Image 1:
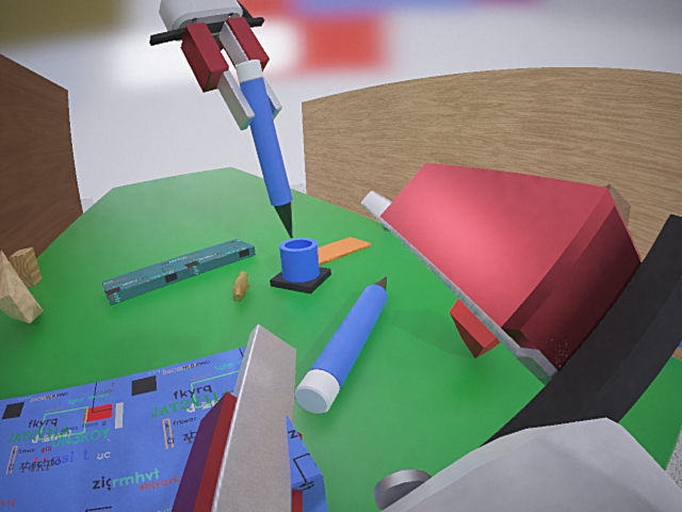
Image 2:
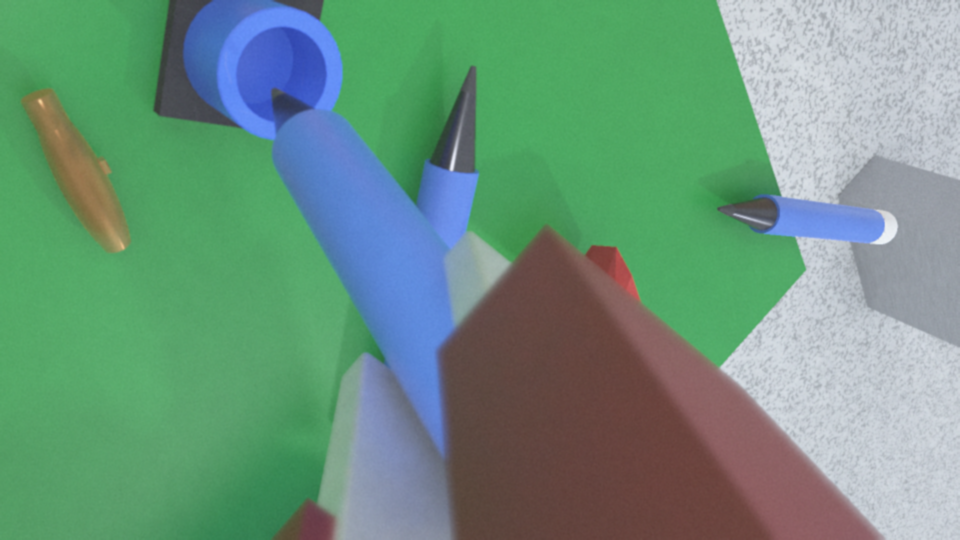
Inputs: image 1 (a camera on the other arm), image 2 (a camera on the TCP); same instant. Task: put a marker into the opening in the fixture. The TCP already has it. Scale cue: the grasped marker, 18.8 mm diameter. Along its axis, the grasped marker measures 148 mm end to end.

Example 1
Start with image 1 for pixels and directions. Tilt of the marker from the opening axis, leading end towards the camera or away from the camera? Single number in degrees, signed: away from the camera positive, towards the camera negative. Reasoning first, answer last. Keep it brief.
If it were straight, the marker would be seen about 72° from end-on
It's seen about 66° from end-on
Its rear end leans 72 - 66 = 6° towards the camera, so its leading end points away from the camera
So: 6
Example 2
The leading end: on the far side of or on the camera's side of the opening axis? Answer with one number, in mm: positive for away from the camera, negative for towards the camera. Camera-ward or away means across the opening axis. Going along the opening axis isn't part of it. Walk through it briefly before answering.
Image 1: leading end at (291, 237), opening at (298, 244)
Image 2: leading end at (274, 91), opening at (282, 75)
Let g be the gap along the axis, d the offset away from image 1's camera, and s the offset to the right in image 1
s ≈ -5.3 mm
In image 1 it looks 5.8 mm out along the axis: 0.95 g + 0.33 d = 5.8
In image 2 it looks -0.2 mm out along the axis: 0.41 g - 0.67 d + 0.62 s = -0.2
Solving: g = 6.4 mm, d = -0.7 mm
So: -0.7
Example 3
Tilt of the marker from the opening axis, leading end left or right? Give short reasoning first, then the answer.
Leading end at (291, 237)
50 mm back along its center line: (276, 183)
If it were straight, that would be at (287, 179)
The difference has a component of 10.3 px left
At about 1.24 px/mm, that's 10.3 / 1.24 = 8.3 mm
Its rear end leans asin(8.3 / 50) = 10° that way, so its leading end points right
So: Right
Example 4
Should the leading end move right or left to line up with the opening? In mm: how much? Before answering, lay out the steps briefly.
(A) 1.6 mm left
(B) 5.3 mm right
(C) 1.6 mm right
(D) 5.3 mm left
Leading end at (291, 237), opening at (298, 244)
Gap along the axis ≈ 6.4 mm
Pushed straight in, it lands at (292, 244)
Its miss has a component of 6.1 px left
Scale that way ≈ 1.16 px/mm
Offset = 6.1 / 1.16 = 5.3 mm
So: B
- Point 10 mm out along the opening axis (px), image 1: (297, 233)
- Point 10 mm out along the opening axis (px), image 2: (298, 83)
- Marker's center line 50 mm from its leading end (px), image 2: (338, 183)
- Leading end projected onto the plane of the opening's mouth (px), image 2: (265, 85)
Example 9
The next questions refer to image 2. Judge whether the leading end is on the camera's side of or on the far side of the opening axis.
Camera's side
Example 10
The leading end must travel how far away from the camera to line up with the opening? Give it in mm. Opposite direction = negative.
3.0
